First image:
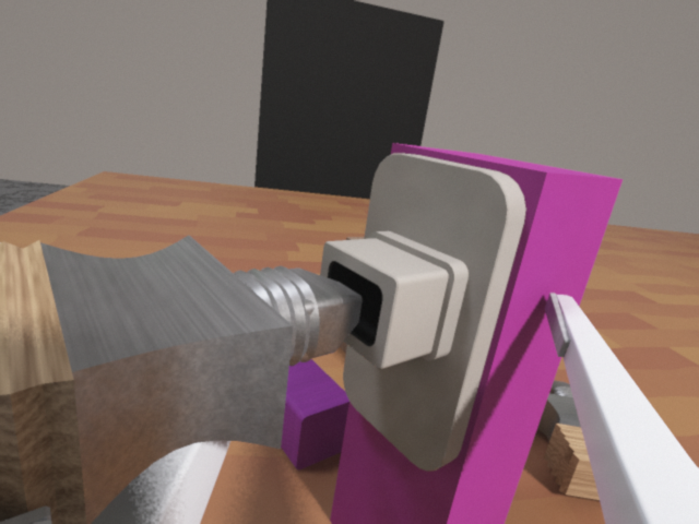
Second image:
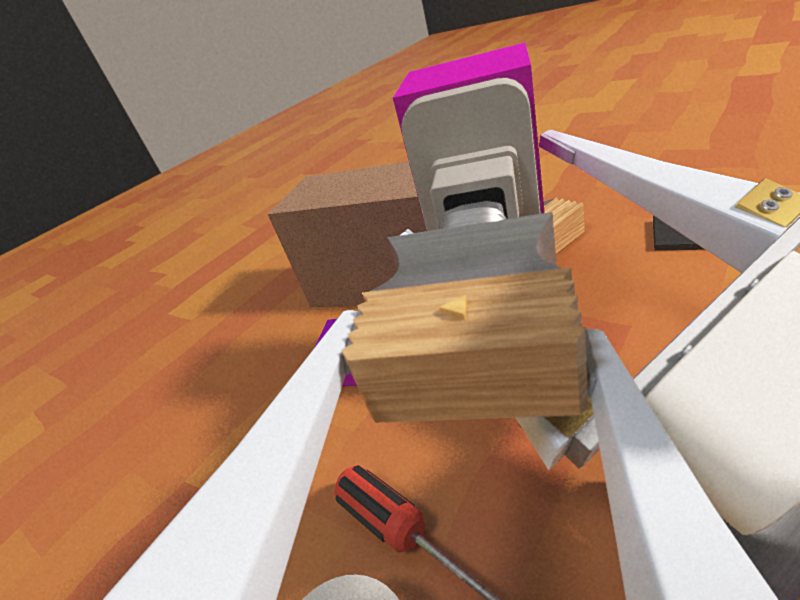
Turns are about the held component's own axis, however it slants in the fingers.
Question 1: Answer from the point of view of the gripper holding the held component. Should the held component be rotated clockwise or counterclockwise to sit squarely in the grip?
clockwise
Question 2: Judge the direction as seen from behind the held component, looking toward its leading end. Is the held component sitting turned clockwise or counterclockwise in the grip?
counterclockwise
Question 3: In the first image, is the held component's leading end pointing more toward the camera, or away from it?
away
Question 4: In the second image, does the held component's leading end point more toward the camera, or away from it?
away
